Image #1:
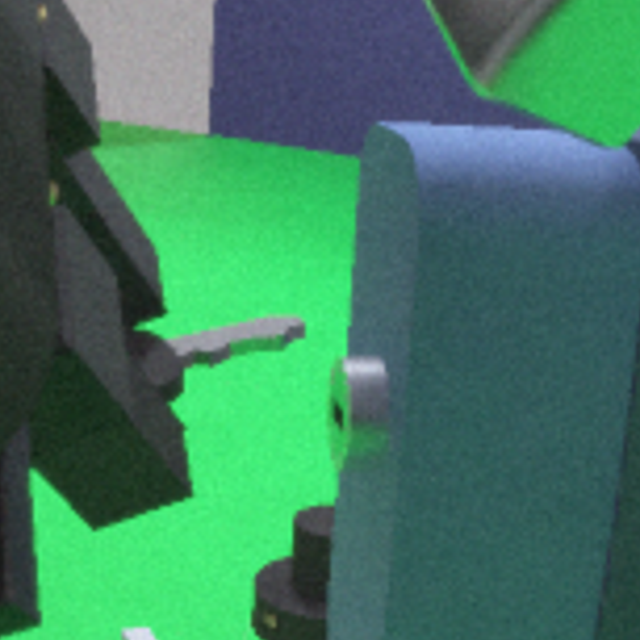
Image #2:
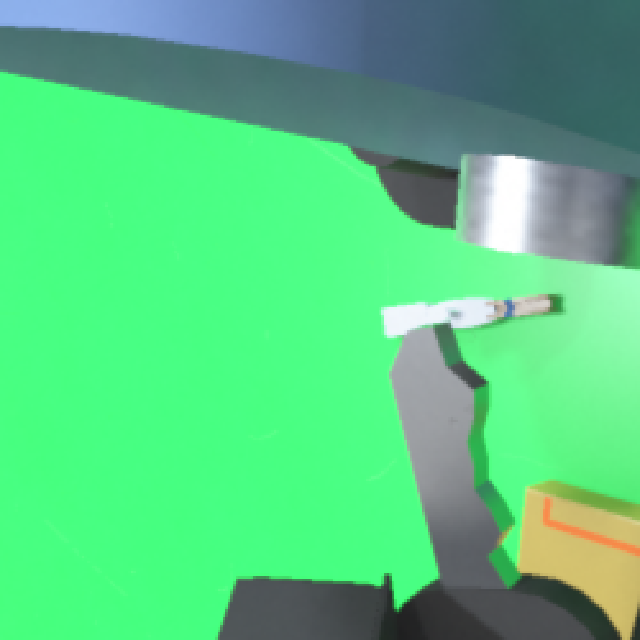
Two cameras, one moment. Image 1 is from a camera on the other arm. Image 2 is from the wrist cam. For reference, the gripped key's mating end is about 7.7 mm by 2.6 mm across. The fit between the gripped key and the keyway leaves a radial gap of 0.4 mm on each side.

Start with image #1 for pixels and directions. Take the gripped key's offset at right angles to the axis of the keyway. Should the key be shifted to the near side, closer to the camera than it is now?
No
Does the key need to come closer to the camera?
No.
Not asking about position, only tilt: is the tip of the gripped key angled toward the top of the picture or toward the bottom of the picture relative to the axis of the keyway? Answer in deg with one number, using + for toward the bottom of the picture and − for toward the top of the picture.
-13
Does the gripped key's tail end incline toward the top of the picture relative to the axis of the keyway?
no
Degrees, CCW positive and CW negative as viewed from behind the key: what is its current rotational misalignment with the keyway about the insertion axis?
-8°
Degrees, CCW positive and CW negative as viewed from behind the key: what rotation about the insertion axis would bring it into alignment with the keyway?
8°
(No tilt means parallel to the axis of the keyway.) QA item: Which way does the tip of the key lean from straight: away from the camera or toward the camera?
The tip leans 12° away from the camera.
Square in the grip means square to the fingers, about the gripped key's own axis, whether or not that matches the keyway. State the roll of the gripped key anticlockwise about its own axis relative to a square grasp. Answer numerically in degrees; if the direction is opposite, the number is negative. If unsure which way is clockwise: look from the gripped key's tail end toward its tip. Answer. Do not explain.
+25
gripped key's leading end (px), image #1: [302, 327]
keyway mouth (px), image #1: [337, 413]
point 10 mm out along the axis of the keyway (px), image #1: [274, 413]
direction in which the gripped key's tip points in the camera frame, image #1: [0.91, -0.21, 0.36]
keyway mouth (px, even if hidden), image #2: [560, 255]
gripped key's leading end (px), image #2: [428, 325]
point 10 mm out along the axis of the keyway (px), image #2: [544, 375]
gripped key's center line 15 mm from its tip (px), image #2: [470, 510]
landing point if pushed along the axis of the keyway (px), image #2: [435, 240]
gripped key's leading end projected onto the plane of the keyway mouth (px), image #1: [340, 327]
